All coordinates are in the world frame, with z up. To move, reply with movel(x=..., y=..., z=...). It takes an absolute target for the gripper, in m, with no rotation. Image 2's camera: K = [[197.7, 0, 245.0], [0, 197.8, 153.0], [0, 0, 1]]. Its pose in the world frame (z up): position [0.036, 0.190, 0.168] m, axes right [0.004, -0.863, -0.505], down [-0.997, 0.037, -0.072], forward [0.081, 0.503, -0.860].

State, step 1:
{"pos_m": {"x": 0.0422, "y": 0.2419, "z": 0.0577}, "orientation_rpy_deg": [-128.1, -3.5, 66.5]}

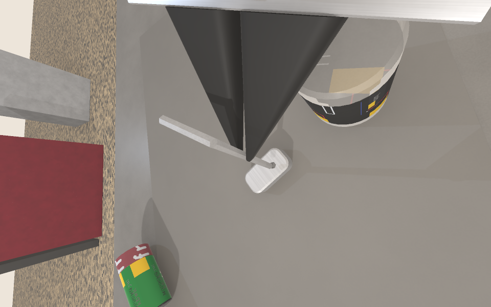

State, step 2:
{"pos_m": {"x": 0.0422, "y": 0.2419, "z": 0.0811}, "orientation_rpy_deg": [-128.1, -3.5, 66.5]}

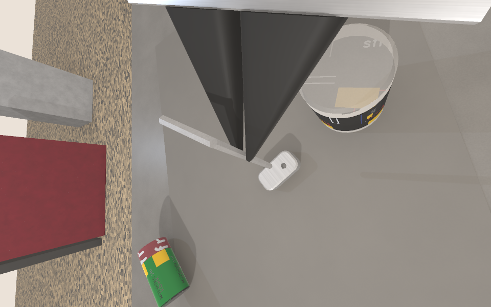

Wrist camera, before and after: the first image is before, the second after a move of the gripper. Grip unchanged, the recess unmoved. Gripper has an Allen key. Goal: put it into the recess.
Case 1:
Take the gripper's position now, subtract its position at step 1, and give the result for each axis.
{"x": 0.0000, "y": 0.0000, "z": 0.0234}
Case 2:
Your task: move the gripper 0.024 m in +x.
movel(x=0.0662, y=0.2419, z=0.0811)
